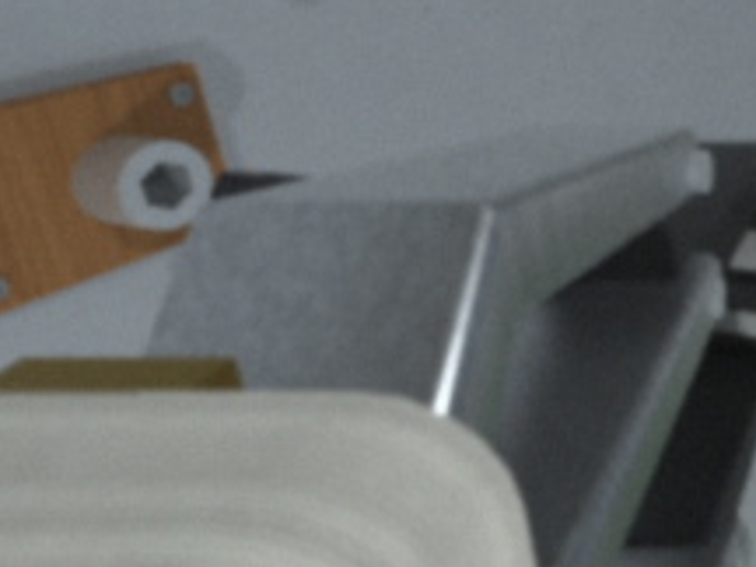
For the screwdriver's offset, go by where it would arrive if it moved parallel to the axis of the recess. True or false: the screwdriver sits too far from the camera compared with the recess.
False
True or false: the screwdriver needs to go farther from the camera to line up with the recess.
True
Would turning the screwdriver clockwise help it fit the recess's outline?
Yes.
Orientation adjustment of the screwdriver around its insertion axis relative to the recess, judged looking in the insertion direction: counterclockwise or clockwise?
clockwise
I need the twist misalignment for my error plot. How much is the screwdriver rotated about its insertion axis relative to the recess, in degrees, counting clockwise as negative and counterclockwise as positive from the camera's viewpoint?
15°
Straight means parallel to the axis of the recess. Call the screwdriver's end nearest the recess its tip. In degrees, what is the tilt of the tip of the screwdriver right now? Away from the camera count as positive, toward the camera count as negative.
+2°
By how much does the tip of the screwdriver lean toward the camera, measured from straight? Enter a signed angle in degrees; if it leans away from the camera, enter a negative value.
-2°
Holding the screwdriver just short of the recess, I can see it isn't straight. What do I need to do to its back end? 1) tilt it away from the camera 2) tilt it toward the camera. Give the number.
1
